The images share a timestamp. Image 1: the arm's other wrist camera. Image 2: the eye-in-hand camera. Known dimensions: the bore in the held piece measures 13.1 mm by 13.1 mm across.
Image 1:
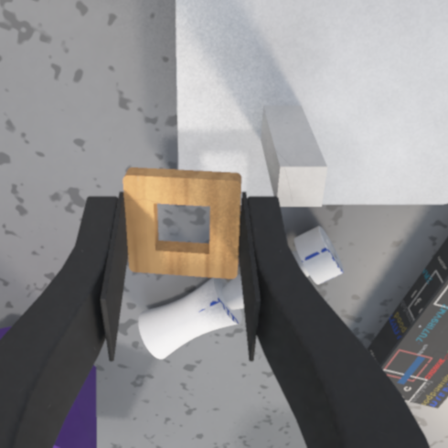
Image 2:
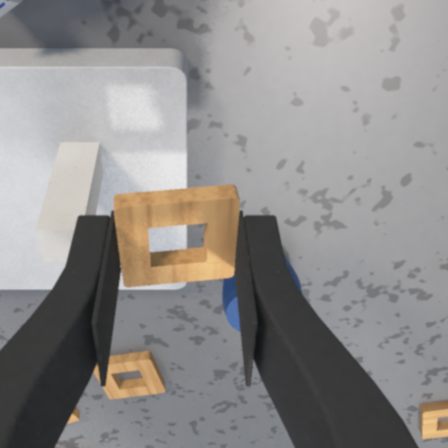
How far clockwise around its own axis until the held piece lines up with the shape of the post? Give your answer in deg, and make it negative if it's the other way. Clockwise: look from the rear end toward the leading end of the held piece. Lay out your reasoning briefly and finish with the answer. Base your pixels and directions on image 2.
Across its leading end, its midline runs from (118, 236) to (233, 225)
Matched to the post, that would run from (118, 235) to (233, 226)
So it's rolled about 0°
So: 0

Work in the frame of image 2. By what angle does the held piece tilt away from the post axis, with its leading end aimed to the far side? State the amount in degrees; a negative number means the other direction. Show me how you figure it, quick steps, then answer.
Leading end at (176, 230)
10 mm back along its center line: (181, 264)
If it were straight, that would be at (175, 262)
The difference has a component of 1.5 px to the far side
At about 3.23 px/mm, that's 1.5 / 3.23 = 0.5 mm
Its rear end leans asin(0.5 / 10) = 3° that way, so its leading end points to the near side
So: -3

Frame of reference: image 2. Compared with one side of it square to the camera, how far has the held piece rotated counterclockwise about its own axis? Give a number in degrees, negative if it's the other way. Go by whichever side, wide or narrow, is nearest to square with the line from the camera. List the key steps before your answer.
Across its leading end, its midline runs from (118, 236) to (233, 225)
Square to the camera, that would run from (118, 239) to (233, 222)
So it's rolled about 5° clockwise
So: -5

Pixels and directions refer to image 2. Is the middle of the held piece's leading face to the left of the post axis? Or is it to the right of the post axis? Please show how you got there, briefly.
Leading end at (176, 230), post at (62, 246)
Gap along the axis ≈ 2.5 mm
Pushed straight on, it lands at (176, 223)
Its miss has a component of 110.5 px right
Scale that way ≈ 4.22 px/mm
Offset = 110.5 / 4.22 = 26.2 mm
So: right

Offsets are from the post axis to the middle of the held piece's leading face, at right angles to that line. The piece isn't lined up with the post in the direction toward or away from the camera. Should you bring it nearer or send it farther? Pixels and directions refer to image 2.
Farther

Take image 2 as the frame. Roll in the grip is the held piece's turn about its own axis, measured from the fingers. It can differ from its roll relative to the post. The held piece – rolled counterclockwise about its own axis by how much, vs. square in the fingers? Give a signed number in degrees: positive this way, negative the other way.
0

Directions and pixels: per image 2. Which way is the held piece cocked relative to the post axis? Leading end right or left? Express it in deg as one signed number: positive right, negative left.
-7

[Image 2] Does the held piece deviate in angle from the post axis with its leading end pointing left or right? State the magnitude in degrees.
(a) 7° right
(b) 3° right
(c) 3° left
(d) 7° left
d
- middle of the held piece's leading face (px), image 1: (184, 219)
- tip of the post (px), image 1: (301, 187)
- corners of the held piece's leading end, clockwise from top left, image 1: (127, 166), (242, 172), (237, 268), (133, 261)
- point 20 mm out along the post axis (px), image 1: (317, 237)
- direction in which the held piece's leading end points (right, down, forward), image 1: [0.12, -0.48, 0.87]
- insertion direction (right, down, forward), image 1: [0.00, -0.54, 0.84]
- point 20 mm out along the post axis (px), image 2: (47, 311)
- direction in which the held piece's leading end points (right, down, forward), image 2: [-0.12, -0.71, 0.69]
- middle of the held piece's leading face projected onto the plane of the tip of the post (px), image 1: (184, 213)
